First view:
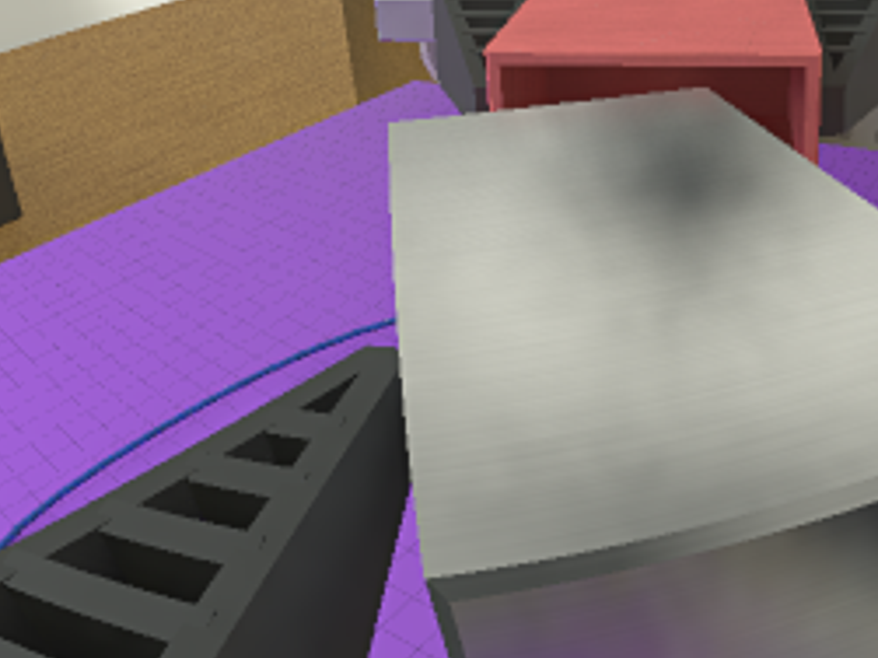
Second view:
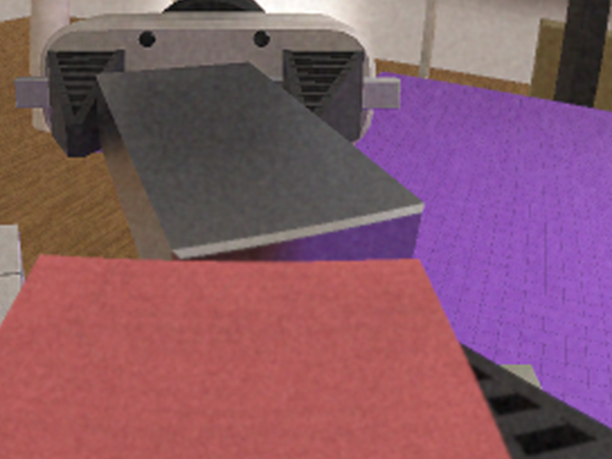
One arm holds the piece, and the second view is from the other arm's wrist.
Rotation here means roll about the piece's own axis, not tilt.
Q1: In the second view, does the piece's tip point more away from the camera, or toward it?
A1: Toward
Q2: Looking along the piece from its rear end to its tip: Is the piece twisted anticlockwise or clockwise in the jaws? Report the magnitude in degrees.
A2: 2 degrees anticlockwise
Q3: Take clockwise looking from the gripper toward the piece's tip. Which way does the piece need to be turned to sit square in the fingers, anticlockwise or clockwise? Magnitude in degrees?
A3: 2 degrees clockwise
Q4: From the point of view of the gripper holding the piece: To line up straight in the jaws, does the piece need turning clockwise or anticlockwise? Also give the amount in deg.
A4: 2 degrees clockwise
